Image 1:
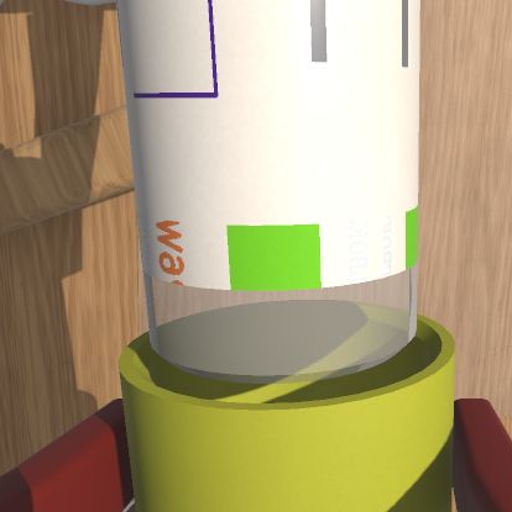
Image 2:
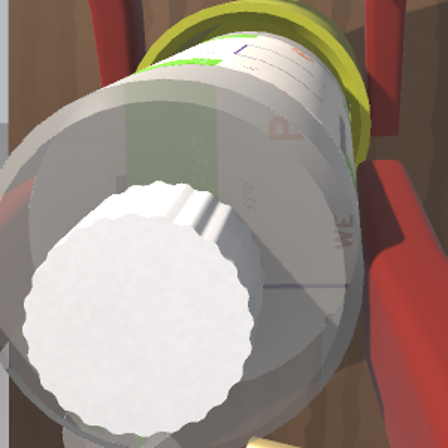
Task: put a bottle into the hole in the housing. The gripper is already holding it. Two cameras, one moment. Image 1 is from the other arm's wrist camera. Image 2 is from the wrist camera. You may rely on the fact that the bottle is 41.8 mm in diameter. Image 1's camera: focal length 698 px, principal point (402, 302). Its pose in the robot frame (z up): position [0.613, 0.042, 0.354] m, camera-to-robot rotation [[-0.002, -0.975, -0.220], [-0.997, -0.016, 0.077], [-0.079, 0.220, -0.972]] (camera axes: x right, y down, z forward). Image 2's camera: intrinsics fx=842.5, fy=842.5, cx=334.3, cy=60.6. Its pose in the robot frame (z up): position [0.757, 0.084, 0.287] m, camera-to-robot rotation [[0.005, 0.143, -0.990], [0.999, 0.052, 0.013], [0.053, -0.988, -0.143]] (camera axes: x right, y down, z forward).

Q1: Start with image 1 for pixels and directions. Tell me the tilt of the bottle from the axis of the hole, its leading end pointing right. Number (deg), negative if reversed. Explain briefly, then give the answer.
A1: Leading end at (287, 339)
30 mm back along its center line: (279, 150)
If it were straight, that would be at (278, 150)
The difference has a component of 1.0 px right
At about 6.74 px/mm, that's 1.0 / 6.74 = 0.1 mm
Its rear end leans asin(0.1 / 30) = 0° that way
Answer: 0

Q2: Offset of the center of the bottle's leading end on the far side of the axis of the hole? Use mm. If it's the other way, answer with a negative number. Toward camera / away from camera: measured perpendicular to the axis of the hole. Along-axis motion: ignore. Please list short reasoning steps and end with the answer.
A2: Leading end at (287, 339), hole at (292, 342)
Gap along the axis ≈ 0.3 mm
Pushed straight in, it lands at (287, 340)
Its miss has a component of 1.8 px away from the camera
Scale that way ≈ 1.97 px/mm
Offset = 1.8 / 1.97 = 0.9 mm
Answer: +0.9

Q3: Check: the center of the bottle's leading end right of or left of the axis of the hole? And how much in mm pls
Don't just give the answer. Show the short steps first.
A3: Leading end at (287, 339), hole at (292, 342)
Gap along the axis ≈ 0.3 mm
Pushed straight in, it lands at (287, 340)
Its miss has a component of 4.8 px left
Scale that way ≈ 6.27 px/mm
Offset = 4.8 / 6.27 = 0.8 mm
Answer: Left, 0.8 mm
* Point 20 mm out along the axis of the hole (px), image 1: (286, 219)
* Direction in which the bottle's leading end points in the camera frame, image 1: [0.00, 0.96, 0.27]
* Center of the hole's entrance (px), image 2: (247, 125)
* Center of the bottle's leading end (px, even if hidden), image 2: (252, 129)
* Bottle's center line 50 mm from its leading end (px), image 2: (219, 185)
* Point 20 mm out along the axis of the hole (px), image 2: (237, 143)
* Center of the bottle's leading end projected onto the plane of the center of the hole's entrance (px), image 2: (252, 128)
